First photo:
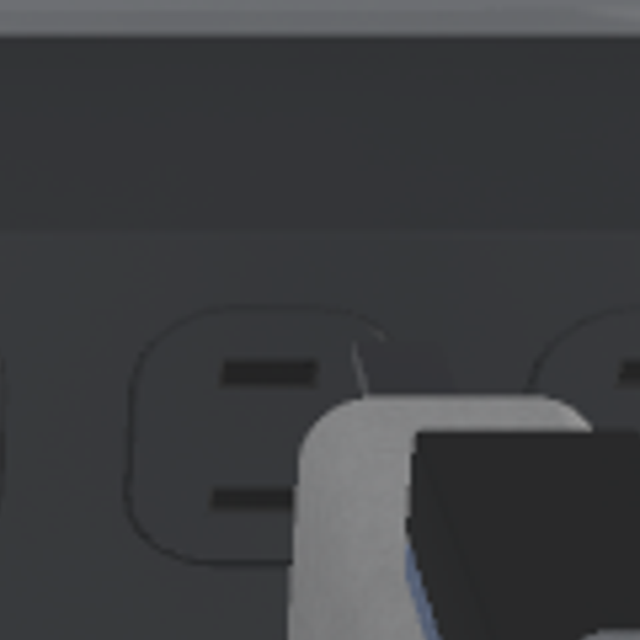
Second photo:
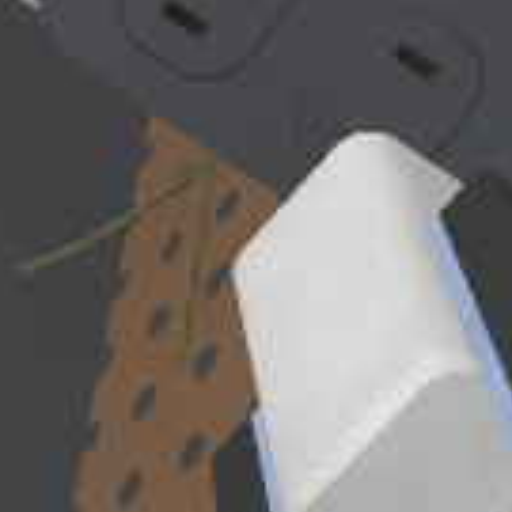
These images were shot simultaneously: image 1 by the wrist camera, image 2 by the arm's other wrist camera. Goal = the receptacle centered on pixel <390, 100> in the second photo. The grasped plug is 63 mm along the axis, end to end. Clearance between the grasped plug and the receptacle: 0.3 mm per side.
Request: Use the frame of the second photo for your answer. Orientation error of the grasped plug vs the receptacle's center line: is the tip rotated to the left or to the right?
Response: Right
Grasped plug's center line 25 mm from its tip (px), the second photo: [360, 265]
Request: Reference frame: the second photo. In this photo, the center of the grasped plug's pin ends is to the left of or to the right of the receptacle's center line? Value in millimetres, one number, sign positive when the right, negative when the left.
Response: -11.6
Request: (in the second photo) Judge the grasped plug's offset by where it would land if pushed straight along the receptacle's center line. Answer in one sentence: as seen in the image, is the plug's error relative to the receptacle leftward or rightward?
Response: Its error is leftward.
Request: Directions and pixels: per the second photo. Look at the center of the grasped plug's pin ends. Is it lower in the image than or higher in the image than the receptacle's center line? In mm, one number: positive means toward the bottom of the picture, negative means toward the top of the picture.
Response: 3.5
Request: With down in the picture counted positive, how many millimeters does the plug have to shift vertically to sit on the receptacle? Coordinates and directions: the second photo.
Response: -3.5 mm
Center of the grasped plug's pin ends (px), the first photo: [388, 422]
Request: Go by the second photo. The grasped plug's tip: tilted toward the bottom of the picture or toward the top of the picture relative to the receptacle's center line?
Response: Up
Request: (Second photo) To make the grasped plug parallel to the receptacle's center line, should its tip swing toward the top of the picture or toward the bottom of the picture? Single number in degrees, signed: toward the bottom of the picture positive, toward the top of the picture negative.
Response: 7
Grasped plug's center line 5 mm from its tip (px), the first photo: [400, 458]
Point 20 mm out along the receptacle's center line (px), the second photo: [437, 160]
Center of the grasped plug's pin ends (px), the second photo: [324, 155]
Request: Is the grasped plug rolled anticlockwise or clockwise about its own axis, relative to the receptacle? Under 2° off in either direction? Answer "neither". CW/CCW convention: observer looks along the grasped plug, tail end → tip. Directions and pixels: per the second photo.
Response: neither
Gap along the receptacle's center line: 9.4 mm
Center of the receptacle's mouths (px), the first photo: [262, 439]
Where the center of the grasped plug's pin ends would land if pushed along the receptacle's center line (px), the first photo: [368, 341]
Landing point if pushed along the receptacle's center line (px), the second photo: [306, 127]
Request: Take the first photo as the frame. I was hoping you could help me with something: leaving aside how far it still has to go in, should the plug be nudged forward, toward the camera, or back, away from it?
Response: back
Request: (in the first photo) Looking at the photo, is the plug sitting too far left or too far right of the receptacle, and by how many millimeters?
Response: Too far right, 9.6 mm
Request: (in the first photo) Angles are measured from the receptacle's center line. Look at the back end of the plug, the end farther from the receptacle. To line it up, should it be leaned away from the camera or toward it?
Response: Away
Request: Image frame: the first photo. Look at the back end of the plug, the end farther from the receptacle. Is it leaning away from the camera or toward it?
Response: Toward it
